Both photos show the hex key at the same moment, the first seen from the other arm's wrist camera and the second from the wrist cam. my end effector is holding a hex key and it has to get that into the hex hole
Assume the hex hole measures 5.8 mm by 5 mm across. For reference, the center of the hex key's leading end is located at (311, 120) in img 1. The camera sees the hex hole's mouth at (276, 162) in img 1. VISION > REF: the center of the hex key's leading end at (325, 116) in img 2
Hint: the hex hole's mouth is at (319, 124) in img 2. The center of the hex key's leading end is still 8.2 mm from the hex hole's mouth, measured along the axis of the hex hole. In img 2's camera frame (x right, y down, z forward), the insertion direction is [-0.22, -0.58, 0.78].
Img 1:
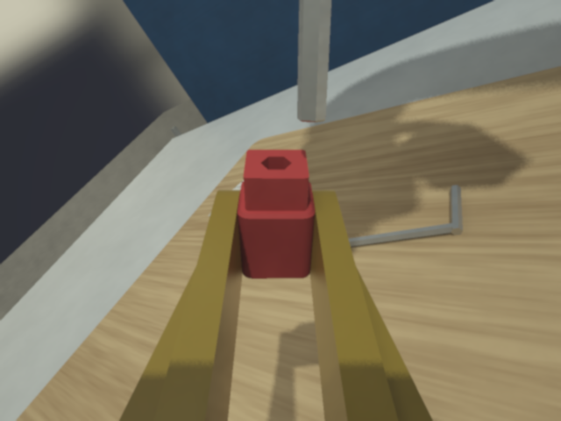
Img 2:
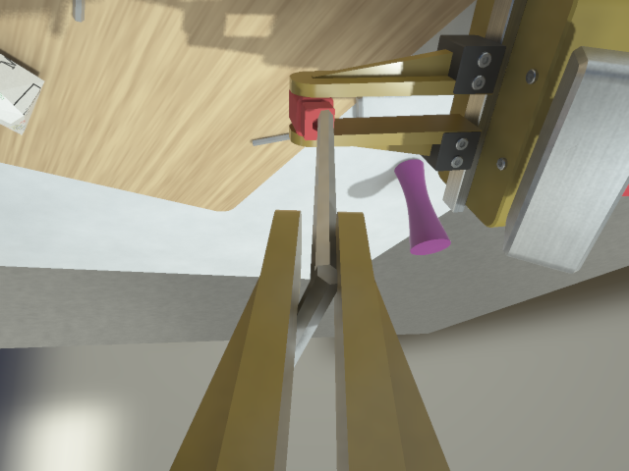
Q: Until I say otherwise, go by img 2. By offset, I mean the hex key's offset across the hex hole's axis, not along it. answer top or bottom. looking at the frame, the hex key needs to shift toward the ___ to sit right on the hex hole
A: bottom
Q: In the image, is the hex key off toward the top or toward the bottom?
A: Top
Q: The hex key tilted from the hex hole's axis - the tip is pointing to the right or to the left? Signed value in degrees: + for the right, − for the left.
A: +14.3
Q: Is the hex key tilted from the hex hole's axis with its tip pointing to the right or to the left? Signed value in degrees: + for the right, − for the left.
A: +14.3
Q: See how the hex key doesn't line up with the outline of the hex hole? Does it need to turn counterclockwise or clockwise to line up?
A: counterclockwise
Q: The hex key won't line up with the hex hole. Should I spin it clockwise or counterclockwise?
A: Spin it 18.1° counterclockwise.
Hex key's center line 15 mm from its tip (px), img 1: (314, 22)
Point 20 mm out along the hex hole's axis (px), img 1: (276, 47)
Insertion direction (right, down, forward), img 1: [-0.01, 0.80, 0.60]
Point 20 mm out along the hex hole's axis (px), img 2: (334, 147)
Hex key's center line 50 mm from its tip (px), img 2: (325, 192)
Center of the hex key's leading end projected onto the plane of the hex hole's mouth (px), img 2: (319, 107)
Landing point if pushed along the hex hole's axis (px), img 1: (308, 162)
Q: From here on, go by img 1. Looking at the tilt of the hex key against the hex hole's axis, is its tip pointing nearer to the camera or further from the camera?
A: Nearer
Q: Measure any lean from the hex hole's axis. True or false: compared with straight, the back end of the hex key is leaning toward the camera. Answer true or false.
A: false
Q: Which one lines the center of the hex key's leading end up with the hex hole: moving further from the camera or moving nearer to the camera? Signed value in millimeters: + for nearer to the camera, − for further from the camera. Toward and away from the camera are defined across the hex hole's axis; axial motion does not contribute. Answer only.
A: +0.5
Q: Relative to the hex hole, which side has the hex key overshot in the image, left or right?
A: Right
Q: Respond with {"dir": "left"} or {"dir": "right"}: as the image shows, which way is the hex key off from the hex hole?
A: {"dir": "right"}
